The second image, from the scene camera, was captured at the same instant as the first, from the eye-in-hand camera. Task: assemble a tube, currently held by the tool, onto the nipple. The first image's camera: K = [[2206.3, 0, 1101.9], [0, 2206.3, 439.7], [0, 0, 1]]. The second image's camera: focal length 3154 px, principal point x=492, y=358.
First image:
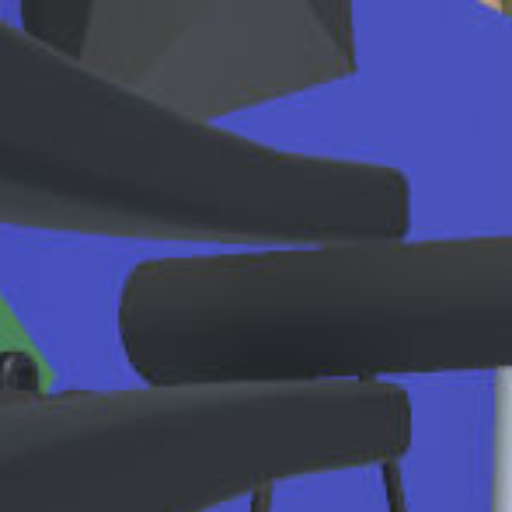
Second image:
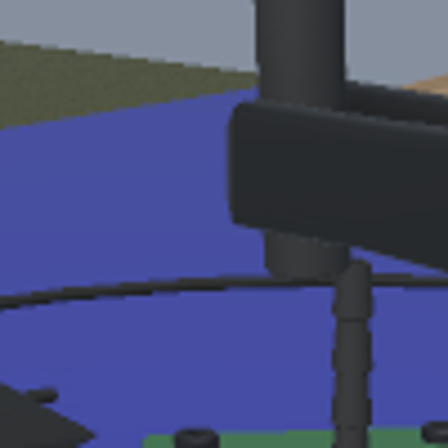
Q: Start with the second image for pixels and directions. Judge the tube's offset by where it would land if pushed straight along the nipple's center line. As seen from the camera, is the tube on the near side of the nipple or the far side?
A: near
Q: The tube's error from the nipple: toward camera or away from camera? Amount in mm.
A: Toward camera, 5.1 mm.
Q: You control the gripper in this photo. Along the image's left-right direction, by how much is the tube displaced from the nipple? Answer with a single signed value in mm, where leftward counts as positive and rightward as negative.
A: +4.8 mm
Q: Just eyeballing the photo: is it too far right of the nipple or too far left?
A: It's too far left.
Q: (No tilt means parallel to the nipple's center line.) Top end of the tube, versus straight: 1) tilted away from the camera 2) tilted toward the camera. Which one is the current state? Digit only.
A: 2
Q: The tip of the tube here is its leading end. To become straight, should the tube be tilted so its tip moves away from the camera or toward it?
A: It should be tilted so its tip moves toward the camera.
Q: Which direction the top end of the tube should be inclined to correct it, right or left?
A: It should be inclined to the right.
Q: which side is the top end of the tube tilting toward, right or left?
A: left
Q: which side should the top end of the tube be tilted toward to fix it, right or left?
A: right
